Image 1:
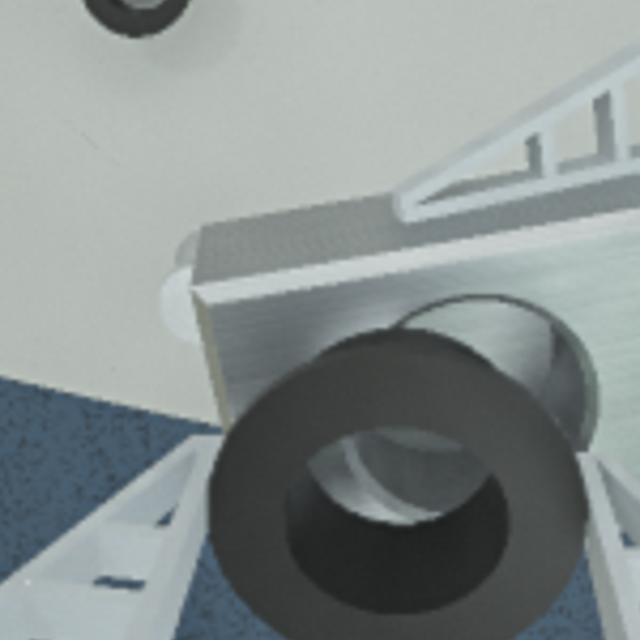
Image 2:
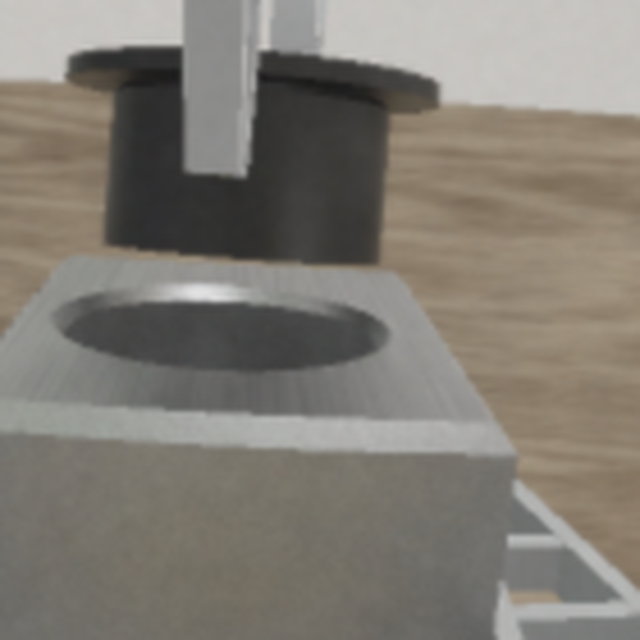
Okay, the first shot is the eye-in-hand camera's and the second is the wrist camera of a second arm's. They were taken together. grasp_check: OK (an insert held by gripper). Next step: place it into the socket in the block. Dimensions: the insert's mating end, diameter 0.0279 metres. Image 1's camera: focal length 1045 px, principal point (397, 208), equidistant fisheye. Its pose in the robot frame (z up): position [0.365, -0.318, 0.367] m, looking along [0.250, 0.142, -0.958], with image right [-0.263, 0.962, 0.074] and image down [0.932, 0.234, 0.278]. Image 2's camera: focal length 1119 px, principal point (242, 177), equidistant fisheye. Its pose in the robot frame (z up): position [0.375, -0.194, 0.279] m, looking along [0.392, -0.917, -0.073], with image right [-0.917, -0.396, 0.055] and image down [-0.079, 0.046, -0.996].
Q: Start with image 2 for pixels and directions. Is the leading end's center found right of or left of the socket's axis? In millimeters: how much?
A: Right, 1.6 mm

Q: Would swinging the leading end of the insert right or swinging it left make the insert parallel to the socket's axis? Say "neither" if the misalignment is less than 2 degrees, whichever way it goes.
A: neither

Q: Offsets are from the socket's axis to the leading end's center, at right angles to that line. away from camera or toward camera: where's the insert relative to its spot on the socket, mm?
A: away from camera, 9.1 mm

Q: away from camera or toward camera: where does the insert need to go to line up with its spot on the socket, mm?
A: toward camera, 9.1 mm

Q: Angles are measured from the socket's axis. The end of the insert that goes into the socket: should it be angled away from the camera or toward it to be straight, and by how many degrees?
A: Away from the camera, 8°

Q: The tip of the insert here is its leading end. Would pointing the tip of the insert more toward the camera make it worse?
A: Yes
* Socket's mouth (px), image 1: (472, 417)
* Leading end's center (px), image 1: (400, 440)
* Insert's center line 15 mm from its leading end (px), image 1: (397, 511)
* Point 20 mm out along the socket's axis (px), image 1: (508, 506)
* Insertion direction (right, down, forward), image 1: [-0.12, -0.27, 0.95]
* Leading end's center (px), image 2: (241, 253)
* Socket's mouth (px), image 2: (221, 322)
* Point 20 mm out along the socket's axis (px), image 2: (231, 106)
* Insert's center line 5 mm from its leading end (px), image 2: (244, 203)
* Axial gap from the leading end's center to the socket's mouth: 4.9 mm
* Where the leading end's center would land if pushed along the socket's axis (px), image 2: (238, 301)
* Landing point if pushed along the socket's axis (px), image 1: (395, 420)

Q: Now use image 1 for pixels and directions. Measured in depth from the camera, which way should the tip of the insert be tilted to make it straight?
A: Toward the camera

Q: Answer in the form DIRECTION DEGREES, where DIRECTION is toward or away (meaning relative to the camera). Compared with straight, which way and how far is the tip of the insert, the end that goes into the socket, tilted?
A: away 2
